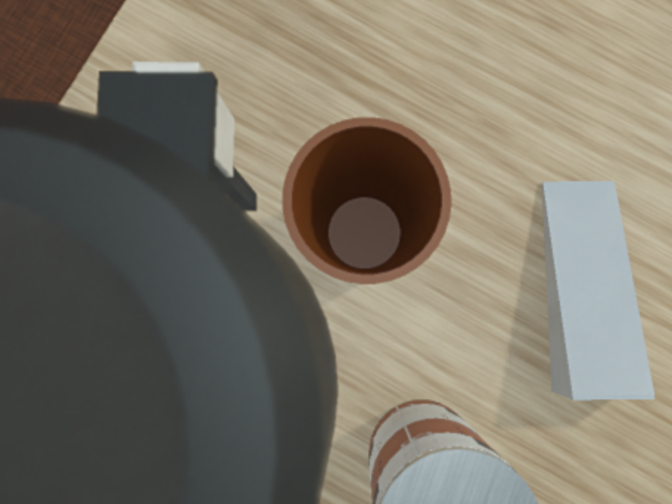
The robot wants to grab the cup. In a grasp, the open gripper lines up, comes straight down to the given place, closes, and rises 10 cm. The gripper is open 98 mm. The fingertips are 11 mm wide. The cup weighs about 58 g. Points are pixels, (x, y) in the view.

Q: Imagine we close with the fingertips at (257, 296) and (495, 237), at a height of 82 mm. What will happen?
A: It slips out as the fingers close.
